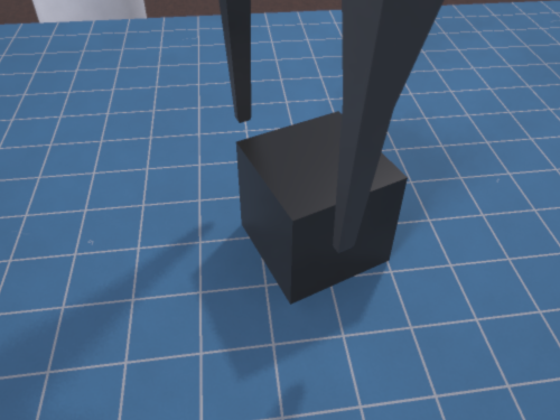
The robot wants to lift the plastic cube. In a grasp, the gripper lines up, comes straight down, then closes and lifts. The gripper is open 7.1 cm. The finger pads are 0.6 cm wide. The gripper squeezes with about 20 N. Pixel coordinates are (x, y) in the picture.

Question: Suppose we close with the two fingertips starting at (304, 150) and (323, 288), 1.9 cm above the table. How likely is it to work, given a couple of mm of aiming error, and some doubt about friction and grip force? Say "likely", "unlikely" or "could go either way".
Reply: likely
